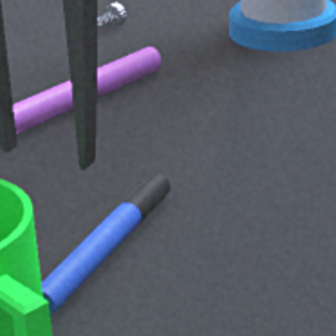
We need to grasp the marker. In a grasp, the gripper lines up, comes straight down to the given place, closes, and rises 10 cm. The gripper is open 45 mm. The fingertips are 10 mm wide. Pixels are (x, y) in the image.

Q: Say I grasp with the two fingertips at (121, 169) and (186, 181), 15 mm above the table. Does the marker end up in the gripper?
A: No.
